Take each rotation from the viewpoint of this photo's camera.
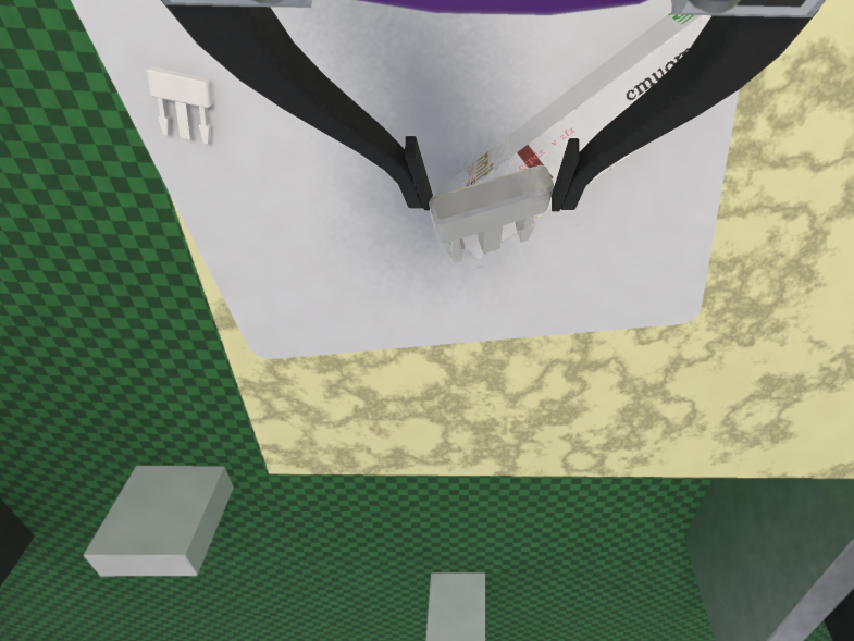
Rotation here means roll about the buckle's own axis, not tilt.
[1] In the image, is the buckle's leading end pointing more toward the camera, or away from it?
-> away
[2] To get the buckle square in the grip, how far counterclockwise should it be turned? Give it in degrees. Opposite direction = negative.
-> -19
